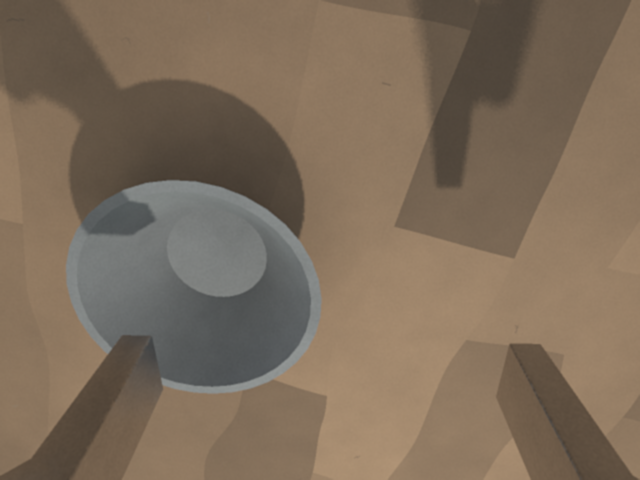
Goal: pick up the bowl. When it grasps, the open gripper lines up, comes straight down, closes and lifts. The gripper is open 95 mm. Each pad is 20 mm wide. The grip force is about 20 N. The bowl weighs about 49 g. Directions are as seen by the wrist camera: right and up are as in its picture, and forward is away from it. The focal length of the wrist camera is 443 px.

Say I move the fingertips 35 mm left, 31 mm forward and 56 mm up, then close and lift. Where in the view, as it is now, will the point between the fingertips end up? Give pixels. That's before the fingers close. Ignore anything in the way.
(226, 179)

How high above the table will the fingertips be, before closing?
13 mm

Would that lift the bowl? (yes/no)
no

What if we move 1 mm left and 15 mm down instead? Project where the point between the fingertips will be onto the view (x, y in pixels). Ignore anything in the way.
(325, 423)

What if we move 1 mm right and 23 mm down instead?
(330, 451)
